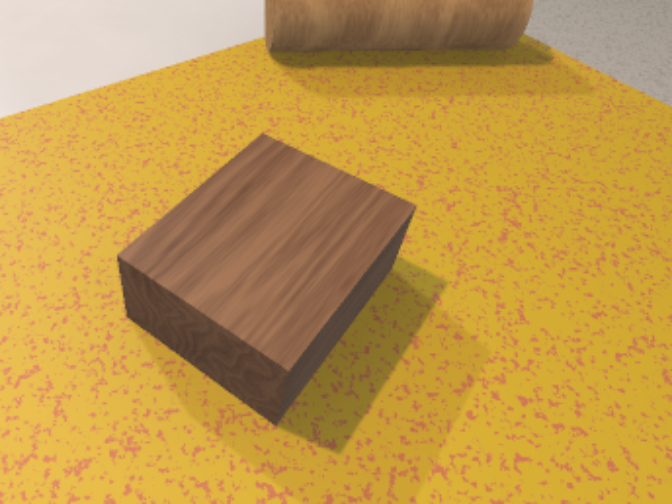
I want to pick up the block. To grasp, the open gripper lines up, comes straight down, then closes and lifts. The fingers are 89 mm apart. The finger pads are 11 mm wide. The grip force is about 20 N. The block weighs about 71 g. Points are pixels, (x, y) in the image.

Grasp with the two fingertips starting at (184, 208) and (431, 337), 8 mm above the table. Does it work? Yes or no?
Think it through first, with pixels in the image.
Way in: clear.
The fingers overlap it by 22 mm from their tips.
Width at the pads: 56 mm
Once gripped, the pads press on it head-on.
Weight: about 71 g
Center of mass: (268, 262), 9 mm horizontally from the middle of where it's gripped
The pads can hold that.
Answer: Yes
